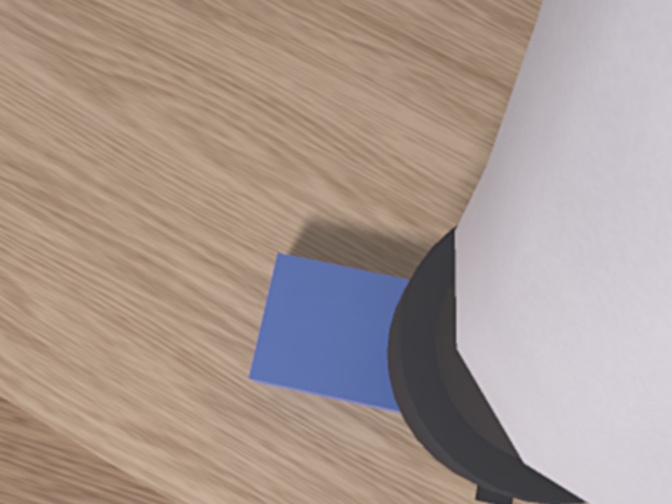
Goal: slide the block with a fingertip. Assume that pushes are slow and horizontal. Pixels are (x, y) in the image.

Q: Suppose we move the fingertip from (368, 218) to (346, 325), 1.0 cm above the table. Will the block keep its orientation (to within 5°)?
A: Yes.
